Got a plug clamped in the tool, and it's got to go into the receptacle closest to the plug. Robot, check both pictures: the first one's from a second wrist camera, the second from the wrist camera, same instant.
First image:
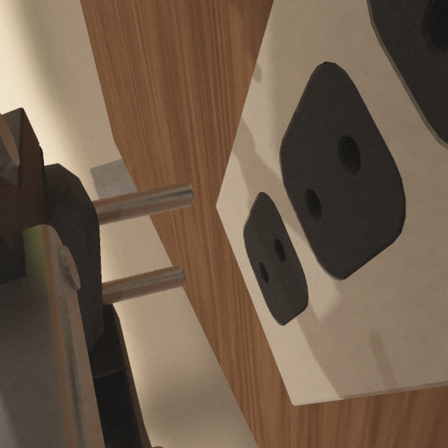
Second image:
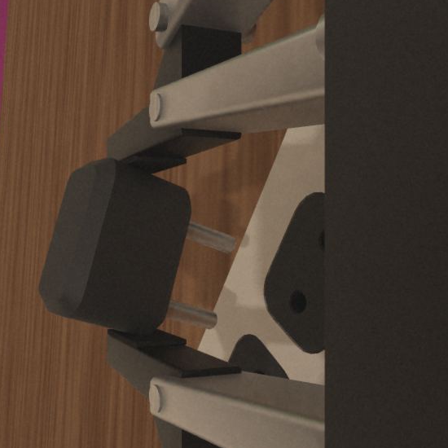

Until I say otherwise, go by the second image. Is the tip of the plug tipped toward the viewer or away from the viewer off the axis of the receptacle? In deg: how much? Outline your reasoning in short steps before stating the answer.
If it were straight, the plug would be seen about 57° from end-on
It's seen about 51° from end-on
Its tail end leans 57 - 51 = 6° toward the viewer, so its tip points away from the viewer
Answer: Away, 6 degrees
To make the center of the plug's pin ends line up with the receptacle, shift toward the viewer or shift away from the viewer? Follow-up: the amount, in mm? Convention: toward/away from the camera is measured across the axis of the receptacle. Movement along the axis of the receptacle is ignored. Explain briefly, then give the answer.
The second image: tip at (221, 282), receptacle at (312, 272)
The first image: tip at (185, 237), receptacle at (329, 182)
Let g be the gap along the axis, d the offset away from the second image's camera, and s the offset downward in the second image
s ≈ 4.4 mm
In the second image it looks 20.4 mm out along the axis: 0.74 g + 0.67 d - 0.01 s = 20.4
In the first image it looks 2.0 mm across the axis (down is positive): -0.65 d + 0.76 s = 2.0
Solving: g = 25.8 mm, d = 2.1 mm
Answer: Toward, 2.1 mm
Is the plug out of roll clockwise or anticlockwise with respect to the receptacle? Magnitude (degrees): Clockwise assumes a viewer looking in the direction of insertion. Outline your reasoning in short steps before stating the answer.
Across its tip, its midline runs from (210, 329) to (232, 237)
Matched to the receptacle, that would run from (197, 319) to (247, 243)
So it's rolled about 29° anticlockwise
Answer: Anticlockwise, 29 degrees
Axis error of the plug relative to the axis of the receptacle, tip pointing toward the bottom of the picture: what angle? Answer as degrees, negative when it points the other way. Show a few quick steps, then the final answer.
Tip at (221, 282)
30 mm back along its center line: (118, 248)
If it were straight, that would be at (107, 274)
The difference has a component of 26.4 px toward the top of the picture
At about 4.54 px/mm, that's 26.4 / 4.54 = 5.8 mm
Its tail end leans asin(5.8 / 30) = 11° that way, so its tip points toward the bottom of the picture
Answer: 11
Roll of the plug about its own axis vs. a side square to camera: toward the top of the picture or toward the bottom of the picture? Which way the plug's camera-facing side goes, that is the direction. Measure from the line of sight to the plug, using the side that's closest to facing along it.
Up
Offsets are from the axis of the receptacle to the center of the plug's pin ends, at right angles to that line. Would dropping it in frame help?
No
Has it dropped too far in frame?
Yes
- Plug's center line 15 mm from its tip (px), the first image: (108, 254)
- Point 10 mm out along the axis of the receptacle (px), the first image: (273, 199)
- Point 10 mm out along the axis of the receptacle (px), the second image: (280, 269)
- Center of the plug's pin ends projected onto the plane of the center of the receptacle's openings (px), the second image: (305, 288)
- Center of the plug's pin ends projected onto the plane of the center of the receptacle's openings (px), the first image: (321, 196)
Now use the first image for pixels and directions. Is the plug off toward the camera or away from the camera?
away from the camera
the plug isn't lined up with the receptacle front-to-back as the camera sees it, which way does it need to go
forward, toward the camera
